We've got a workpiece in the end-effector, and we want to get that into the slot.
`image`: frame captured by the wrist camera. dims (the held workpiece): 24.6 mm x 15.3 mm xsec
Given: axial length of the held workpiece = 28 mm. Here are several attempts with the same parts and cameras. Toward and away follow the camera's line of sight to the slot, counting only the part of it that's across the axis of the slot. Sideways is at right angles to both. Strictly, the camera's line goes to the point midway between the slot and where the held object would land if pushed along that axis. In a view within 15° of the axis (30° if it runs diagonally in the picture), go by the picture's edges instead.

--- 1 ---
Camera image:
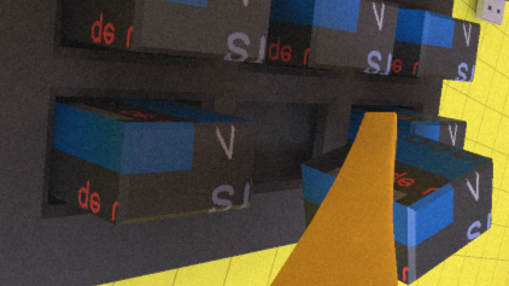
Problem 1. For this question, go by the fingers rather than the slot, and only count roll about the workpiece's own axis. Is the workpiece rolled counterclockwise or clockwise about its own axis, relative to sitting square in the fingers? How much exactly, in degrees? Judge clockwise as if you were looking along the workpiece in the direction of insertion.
0°
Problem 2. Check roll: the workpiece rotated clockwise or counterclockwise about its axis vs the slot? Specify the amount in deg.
Counterclockwise, 17°
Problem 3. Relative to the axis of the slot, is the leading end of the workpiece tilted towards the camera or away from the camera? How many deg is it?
Away, 2°
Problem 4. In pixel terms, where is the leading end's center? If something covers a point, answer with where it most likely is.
(346, 176)
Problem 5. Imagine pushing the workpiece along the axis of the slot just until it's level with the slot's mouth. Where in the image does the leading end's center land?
(287, 159)

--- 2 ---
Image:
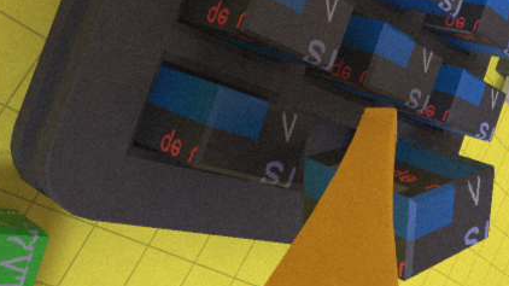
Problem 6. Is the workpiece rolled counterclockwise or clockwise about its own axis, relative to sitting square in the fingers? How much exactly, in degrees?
Clockwise, 7°
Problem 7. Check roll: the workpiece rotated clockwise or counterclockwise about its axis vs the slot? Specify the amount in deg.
Counterclockwise, 24°
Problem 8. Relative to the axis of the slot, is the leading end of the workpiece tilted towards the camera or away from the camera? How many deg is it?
0°
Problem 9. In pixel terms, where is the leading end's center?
(347, 178)
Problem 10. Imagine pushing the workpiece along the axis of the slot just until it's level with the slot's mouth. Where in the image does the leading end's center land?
(269, 147)

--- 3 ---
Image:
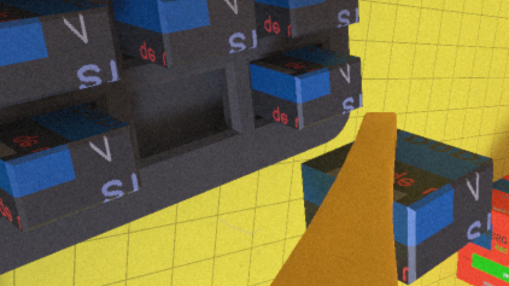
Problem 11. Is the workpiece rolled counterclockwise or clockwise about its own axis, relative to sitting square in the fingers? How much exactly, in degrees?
0°
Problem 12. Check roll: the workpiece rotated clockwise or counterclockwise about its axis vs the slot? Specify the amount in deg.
0°
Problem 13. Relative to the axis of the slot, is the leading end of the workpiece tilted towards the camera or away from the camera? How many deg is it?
0°
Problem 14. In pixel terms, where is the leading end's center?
(346, 176)
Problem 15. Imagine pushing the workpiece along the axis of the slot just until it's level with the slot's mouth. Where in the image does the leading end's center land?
(188, 113)

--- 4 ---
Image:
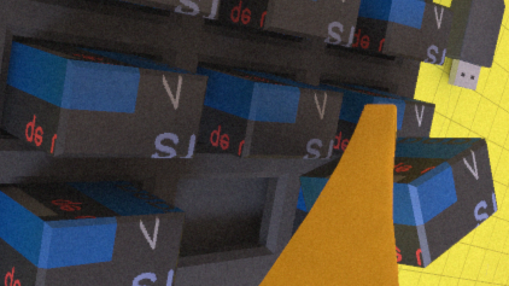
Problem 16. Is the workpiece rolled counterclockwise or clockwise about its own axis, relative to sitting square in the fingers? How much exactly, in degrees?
0°
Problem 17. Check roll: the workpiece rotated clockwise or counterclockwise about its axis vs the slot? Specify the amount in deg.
Counterclockwise, 20°
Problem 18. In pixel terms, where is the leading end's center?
(347, 190)
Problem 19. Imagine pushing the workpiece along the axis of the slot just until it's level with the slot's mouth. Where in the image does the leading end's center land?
(258, 155)

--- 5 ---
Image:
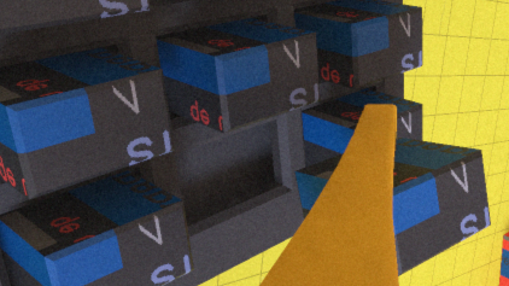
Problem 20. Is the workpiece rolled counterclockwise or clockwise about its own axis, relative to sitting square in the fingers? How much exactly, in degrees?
Counterclockwise, 1°
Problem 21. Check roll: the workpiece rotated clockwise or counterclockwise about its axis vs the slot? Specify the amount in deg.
0°
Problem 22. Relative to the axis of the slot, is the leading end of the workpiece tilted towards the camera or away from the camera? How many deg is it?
Away, 12°
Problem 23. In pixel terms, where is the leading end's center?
(349, 186)
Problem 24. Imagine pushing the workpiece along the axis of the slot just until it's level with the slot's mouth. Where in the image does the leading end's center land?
(258, 149)

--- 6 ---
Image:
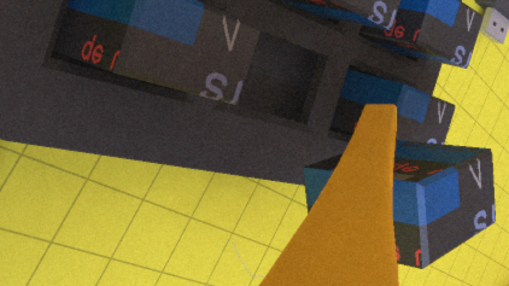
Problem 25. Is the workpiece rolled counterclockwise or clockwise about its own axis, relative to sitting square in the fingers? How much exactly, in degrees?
Clockwise, 6°
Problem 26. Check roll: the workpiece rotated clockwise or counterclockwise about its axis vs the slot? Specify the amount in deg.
Counterclockwise, 22°
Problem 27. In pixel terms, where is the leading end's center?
(346, 187)
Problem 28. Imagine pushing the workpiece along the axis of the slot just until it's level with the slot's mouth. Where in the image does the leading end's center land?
(263, 153)

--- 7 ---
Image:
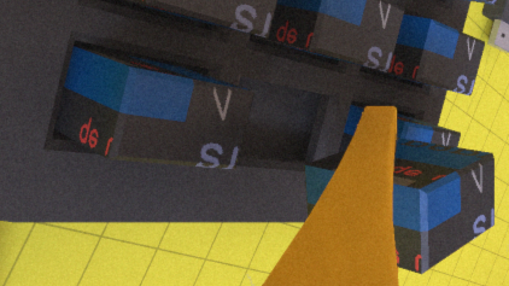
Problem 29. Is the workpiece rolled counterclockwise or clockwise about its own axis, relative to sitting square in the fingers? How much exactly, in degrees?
Clockwise, 6°
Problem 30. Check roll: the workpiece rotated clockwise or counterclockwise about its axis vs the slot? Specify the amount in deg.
Counterclockwise, 18°
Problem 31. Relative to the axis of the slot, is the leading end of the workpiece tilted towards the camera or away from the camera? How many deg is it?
Towards, 2°
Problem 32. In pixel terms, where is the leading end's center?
(346, 184)
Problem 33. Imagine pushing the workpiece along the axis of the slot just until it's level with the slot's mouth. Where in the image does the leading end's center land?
(268, 151)

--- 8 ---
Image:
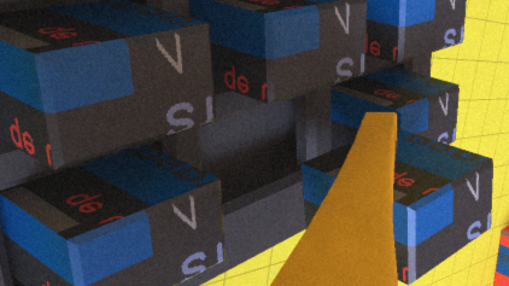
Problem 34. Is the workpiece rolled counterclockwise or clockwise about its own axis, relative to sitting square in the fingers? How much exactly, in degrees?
0°
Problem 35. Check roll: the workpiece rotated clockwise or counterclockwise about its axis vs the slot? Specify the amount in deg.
Counterclockwise, 2°
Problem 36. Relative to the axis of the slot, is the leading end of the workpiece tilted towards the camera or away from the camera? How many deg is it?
Away, 4°
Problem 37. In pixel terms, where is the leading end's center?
(346, 176)
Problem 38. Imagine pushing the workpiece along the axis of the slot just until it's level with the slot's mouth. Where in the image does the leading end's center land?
(295, 155)
